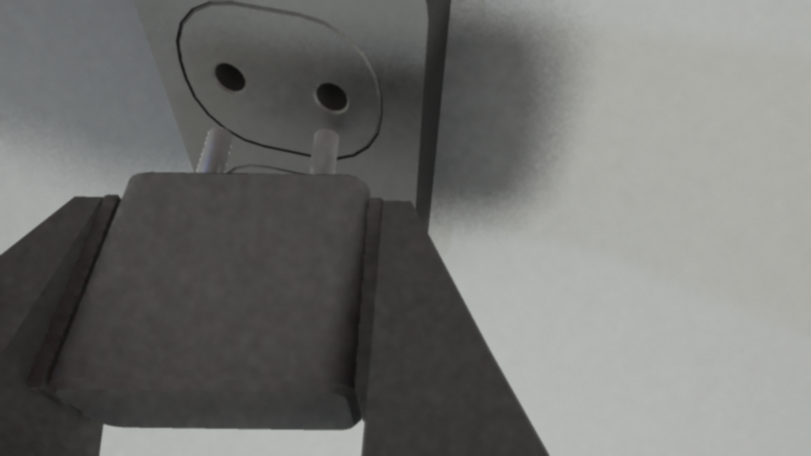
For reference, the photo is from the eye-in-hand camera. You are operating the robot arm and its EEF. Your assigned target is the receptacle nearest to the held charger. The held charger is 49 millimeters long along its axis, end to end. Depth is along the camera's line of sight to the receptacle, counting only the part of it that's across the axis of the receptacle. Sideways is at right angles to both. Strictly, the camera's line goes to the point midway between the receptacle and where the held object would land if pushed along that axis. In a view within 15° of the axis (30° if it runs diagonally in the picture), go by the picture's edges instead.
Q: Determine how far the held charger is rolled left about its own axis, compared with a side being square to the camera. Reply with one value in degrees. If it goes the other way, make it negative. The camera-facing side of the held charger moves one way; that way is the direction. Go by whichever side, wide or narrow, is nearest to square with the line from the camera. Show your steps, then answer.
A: Across its leading end, its midline runs from (210, 133) to (338, 135)
Square to the camera, that would run from (207, 118) to (337, 149)
So it's rolled about 19° left
Answer: 19
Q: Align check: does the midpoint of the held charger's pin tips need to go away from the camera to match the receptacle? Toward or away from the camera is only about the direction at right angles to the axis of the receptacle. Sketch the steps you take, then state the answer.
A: Leading end at (274, 134), receptacle at (279, 88)
Gap along the axis ≈ 4.0 mm
Pushed straight in, it lands at (283, 121)
Its miss has a component of 24.6 px away from the camera
Scale that way ≈ 3.92 px/mm
Offset = 24.6 / 3.92 = 6.3 mm
Answer: No
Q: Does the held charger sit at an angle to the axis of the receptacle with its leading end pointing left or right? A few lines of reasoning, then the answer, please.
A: Leading end at (274, 134)
30 mm back along its center line: (243, 279)
If it were straight, that would be at (191, 262)
The difference has a component of 52.8 px right
At about 6.99 px/mm, that's 52.8 / 6.99 = 7.6 mm
Its rear end leans asin(7.6 / 30) = 15° that way, so its leading end points left
Answer: Left
